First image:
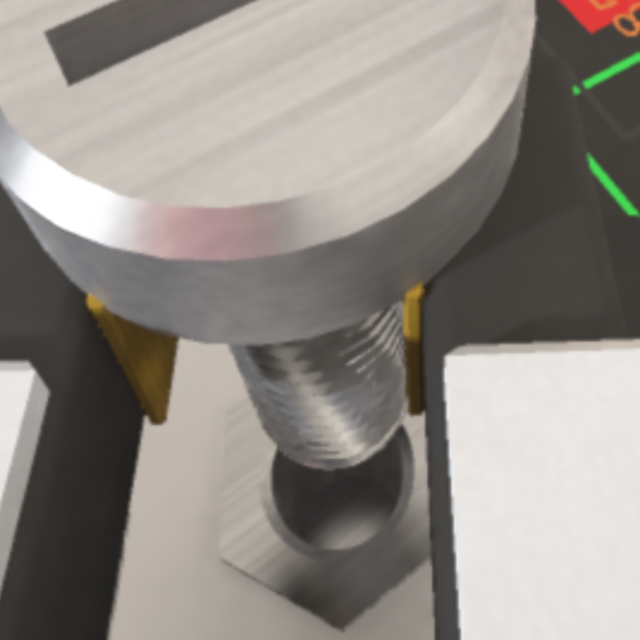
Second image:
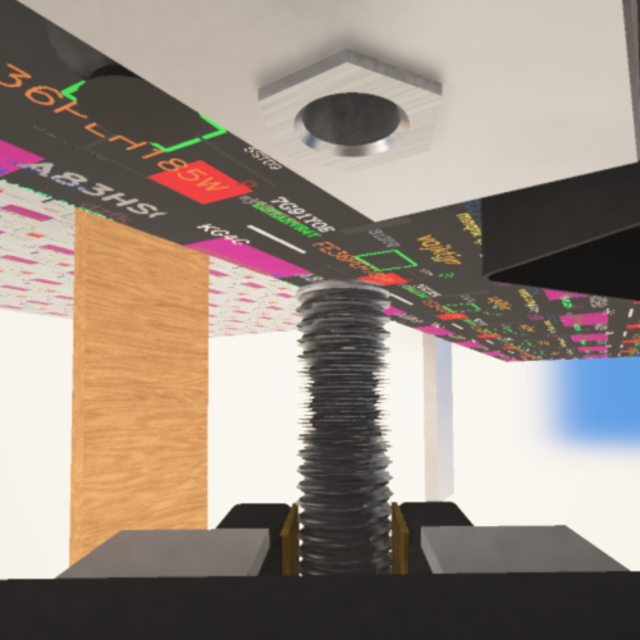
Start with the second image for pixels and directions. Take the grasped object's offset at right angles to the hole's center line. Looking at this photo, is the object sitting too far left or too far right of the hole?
It's sitting too far left.
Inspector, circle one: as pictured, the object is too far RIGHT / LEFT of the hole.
Left
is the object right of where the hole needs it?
no
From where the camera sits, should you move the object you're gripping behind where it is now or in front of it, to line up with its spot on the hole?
In front
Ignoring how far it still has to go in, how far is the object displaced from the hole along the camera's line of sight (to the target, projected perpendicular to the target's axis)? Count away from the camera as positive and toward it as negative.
+0.6 mm
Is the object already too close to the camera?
No
